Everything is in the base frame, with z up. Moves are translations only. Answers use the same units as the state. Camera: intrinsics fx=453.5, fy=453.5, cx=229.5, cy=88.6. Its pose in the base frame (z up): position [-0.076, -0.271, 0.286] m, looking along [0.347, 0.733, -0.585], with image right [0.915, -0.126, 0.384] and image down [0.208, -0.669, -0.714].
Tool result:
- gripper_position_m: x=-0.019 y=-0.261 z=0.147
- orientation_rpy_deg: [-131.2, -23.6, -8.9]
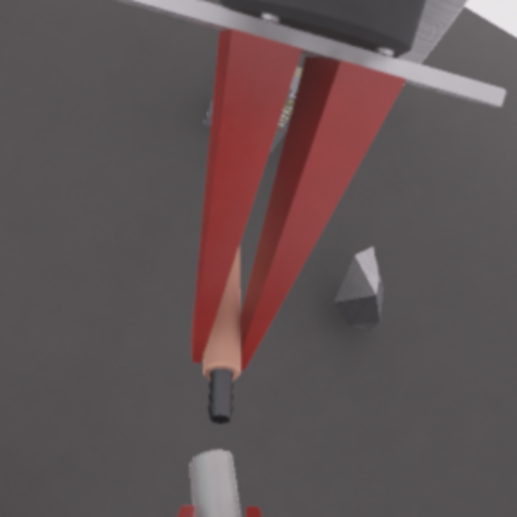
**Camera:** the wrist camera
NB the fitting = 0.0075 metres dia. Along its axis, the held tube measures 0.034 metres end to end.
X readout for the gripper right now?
-0.019 m
